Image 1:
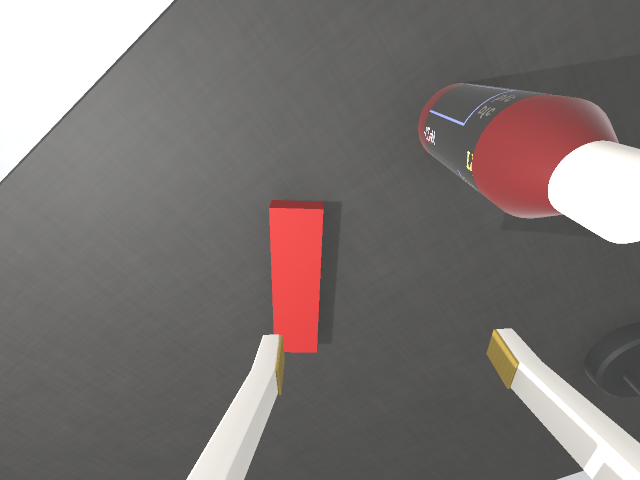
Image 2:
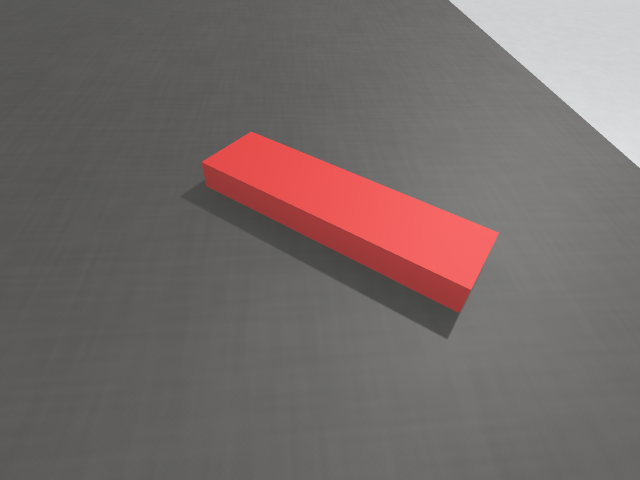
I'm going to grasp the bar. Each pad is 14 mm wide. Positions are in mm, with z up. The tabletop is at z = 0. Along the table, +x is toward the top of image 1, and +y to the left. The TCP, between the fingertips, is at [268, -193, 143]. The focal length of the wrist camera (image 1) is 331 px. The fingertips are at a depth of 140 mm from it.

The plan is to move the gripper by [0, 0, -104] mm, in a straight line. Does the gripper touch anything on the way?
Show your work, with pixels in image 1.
Path of the gripper's tip: [386, 344] to [357, 232]
Height above the table: 143 mm to 39 mm
Nothing is in the way.
Answer: No

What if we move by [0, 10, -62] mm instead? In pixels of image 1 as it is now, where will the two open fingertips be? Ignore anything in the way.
[275, 266] and [423, 263]
